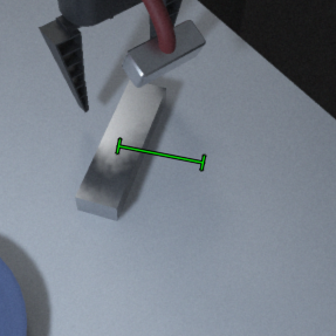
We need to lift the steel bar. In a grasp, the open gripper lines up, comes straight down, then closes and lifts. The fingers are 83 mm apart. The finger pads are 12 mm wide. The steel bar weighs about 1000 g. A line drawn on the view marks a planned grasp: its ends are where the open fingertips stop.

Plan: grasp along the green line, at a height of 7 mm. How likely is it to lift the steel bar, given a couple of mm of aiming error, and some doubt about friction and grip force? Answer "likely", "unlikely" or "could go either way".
unlikely
